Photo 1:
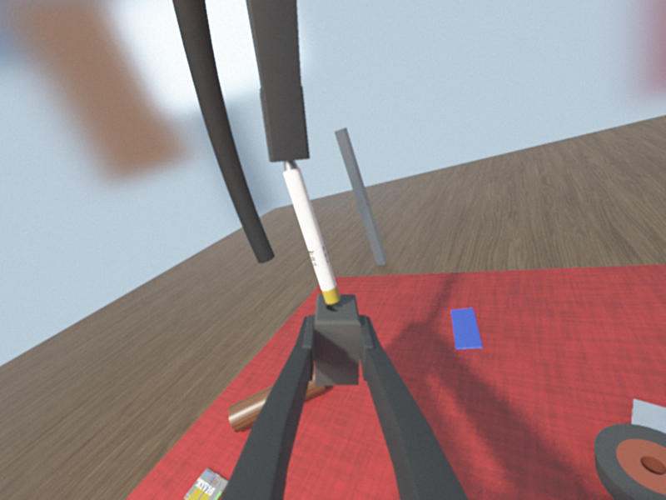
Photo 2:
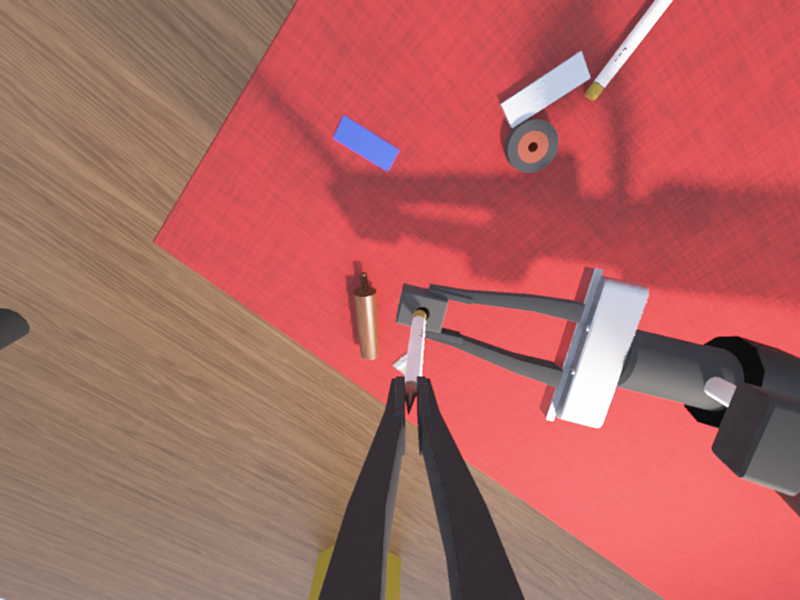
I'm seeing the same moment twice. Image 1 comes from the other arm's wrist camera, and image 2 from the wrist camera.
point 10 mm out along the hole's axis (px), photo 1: (335, 291)
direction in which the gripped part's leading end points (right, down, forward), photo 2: [0.11, -0.42, 0.90]
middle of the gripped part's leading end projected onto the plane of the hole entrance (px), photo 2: (419, 314)
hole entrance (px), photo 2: (422, 313)
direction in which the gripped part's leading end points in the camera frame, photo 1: [0.28, 0.92, 0.26]
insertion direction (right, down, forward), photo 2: [0.02, -0.17, 0.99]
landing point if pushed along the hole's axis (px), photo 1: (333, 305)
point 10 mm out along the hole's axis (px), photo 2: (422, 316)
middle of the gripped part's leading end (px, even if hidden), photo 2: (419, 315)
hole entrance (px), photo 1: (335, 306)
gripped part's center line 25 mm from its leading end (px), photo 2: (417, 332)
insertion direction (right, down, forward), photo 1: [0.00, 0.95, 0.30]
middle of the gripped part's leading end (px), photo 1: (333, 301)

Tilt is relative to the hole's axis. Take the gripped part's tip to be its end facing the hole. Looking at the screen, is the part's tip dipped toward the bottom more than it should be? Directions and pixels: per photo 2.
No

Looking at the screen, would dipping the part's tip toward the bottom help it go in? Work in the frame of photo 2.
Yes

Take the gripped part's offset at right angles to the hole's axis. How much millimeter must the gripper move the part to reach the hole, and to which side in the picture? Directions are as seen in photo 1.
1.0 mm to the right

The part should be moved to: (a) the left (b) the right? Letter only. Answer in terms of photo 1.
b
